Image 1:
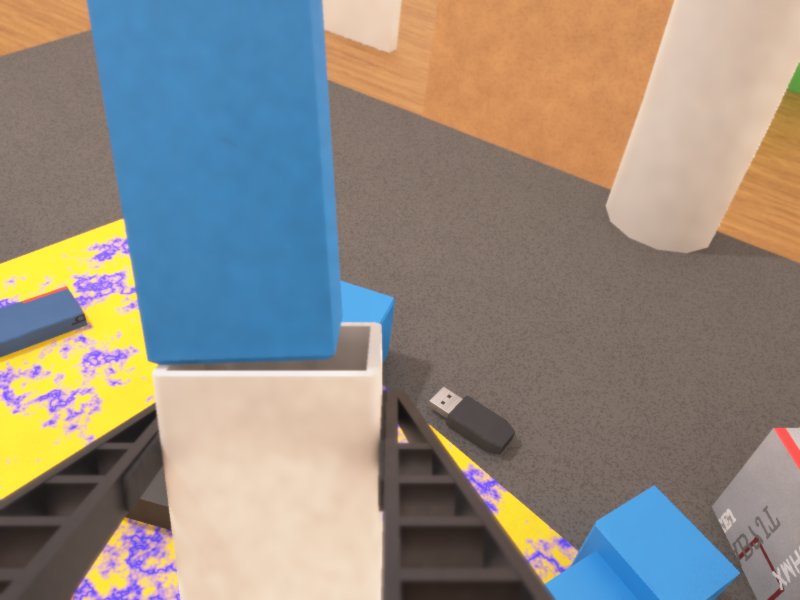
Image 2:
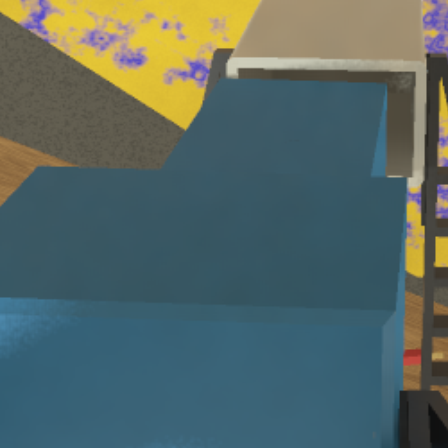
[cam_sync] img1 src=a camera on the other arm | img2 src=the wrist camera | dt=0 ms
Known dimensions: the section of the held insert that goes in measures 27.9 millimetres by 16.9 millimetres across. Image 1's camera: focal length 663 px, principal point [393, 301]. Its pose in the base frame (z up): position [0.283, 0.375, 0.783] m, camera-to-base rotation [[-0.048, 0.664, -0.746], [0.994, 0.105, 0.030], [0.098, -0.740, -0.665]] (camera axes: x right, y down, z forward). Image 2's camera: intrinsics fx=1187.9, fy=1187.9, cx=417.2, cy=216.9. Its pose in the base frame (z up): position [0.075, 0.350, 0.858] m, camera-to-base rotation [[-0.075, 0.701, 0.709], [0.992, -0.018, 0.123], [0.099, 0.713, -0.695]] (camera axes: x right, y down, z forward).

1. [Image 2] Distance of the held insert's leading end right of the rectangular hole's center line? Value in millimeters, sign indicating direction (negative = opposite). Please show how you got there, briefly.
Tip at [304, 126], rectangular hole at [327, 123]
Gap along the axis ≈ 0.7 mm
Pushed straight in, it lands at [305, 125]
Its miss has a component of 20.9 px left
Scale that way ≈ 5.87 px/mm
Offset = 20.9 / 5.87 = 3.6 mm
So: -3.6

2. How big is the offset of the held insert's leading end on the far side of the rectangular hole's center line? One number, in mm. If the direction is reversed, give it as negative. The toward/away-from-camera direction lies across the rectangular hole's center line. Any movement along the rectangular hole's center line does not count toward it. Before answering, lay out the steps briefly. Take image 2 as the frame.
Image 2: tip at [304, 126], rectangular hole at [327, 123]
Image 1: tip at [253, 343], rectangular hole at [276, 346]
Let g be the gap along the axis, d the offset away from image 2's camera, and s the offset to the right in image 2
s ≈ -3.6 mm
In image 2 it looks 1.3 mm out along the axis: 0.31 g + 0.95 d + 0.03 s = 1.3
In image 1 it looks 0.7 mm out along the axis: 0.93 g - 0.34 d - 0.15 s = 0.7
Solving: g = 0.6 mm, d = 1.3 mm
So: 1.3

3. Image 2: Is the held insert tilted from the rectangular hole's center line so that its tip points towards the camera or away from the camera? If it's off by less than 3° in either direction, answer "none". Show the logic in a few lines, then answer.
If it were straight, the held insert would be seen about 18° from end-on
It's seen about 19° from end-on
Its tail end leans 19 - 18 = 1° away from the camera, so its tip points towards the camera
So: none

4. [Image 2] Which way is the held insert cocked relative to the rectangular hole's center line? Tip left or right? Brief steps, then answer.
Tip at [304, 126]
50 mm back along its center line: [262, 243]
If it were straight, that would be at [276, 242]
The difference has a component of 12.9 px left
At about 7.64 px/mm, that's 12.9 / 7.64 = 1.7 mm
Its tail end leans asin(1.7 / 50) = 2° that way, so its tip points right
So: Right
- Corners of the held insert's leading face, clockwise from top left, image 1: [187, 330], [335, 325], [327, 359], [159, 365]
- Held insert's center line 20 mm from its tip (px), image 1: [239, 222]
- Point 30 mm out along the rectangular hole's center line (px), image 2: [315, 184]
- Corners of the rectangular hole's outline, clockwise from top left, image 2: [237, 67], [415, 71], [413, 177], [241, 173]
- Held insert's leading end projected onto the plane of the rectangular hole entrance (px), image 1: [253, 347]

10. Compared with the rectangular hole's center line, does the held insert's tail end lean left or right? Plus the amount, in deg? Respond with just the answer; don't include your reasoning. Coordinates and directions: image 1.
2° left
